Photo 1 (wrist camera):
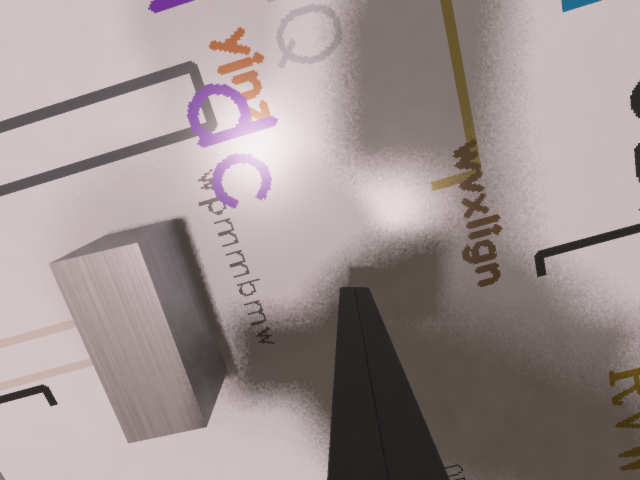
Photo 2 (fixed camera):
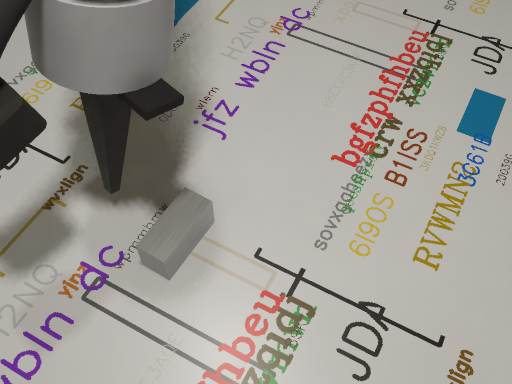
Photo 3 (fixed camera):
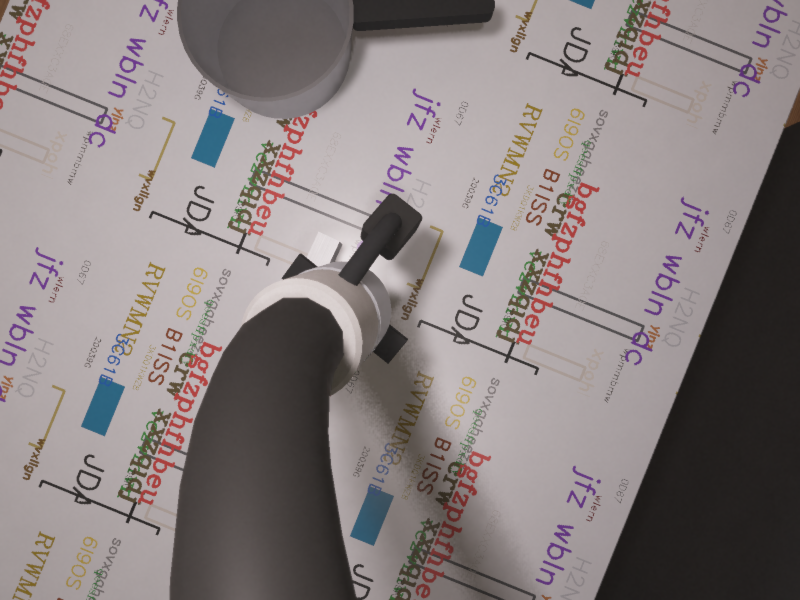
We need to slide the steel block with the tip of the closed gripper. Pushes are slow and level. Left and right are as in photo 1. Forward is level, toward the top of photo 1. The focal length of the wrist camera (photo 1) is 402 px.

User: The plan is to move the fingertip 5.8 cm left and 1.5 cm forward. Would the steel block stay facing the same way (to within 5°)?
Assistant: No.

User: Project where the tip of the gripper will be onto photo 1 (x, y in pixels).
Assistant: [124, 241]

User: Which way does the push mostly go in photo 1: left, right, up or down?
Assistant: left

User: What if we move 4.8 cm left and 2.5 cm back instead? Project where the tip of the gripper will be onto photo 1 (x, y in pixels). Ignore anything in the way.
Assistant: [181, 378]

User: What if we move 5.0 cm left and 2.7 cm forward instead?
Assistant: [150, 192]

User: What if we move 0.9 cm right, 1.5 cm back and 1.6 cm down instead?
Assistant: [377, 319]

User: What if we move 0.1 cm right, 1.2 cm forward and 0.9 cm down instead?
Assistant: [356, 244]
